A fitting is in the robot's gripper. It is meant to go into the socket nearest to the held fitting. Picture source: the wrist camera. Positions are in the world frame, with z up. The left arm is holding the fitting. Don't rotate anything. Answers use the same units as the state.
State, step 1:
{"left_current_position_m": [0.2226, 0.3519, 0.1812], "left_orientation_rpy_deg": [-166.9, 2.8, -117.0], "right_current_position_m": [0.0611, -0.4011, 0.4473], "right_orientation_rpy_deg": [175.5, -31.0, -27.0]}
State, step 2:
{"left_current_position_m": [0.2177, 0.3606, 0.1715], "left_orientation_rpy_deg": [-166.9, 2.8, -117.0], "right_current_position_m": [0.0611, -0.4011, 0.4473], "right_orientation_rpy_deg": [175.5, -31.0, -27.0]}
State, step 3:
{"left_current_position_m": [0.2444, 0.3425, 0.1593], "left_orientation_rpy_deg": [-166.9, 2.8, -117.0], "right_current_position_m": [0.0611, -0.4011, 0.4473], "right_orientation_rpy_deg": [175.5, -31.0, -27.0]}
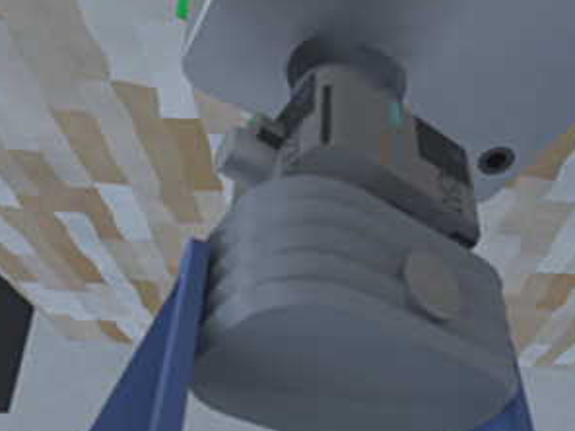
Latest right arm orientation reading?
[175.5, -31.0, -27.0]
